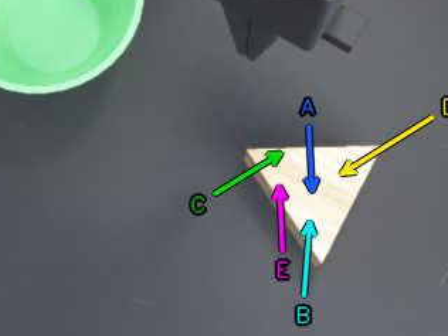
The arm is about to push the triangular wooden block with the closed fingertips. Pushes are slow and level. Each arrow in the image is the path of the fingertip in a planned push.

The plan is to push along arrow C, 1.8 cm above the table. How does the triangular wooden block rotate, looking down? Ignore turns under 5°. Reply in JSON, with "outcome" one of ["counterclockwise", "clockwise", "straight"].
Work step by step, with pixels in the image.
The push goes from (215, 193) to (280, 153).
In the image, it goes mostly right.
The center of mass is at (313, 190).
The push's line passes above the center of mass.
Pushing right, above the center of mass, turns it clockwise.
Answer: {"outcome": "clockwise"}
